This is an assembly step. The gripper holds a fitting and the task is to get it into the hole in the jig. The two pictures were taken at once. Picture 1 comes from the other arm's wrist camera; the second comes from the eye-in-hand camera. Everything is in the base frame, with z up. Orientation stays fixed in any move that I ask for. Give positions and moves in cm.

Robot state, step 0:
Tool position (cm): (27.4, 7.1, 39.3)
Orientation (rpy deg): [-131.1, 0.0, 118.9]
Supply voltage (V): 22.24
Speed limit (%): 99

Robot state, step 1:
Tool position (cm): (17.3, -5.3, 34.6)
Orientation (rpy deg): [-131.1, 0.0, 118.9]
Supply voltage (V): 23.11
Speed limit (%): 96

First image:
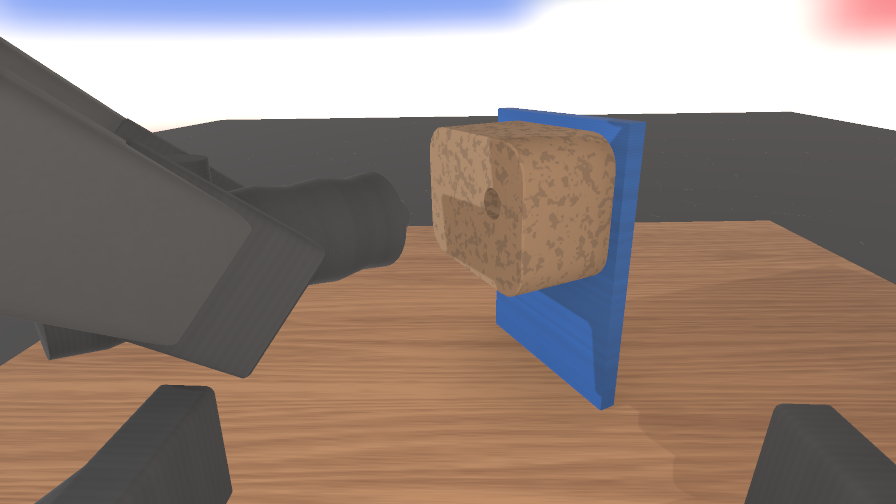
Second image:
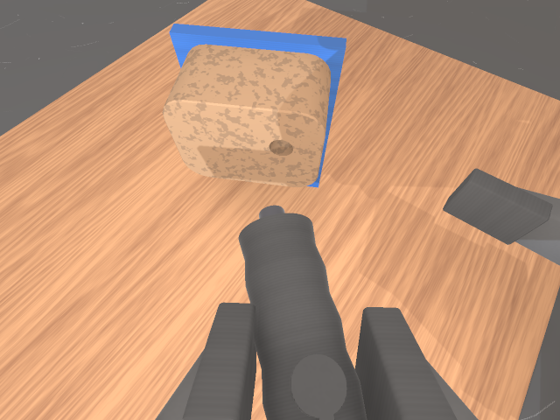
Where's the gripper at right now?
(17.3, -5.3, 34.6)

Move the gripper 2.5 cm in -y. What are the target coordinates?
(17.3, -7.8, 34.6)
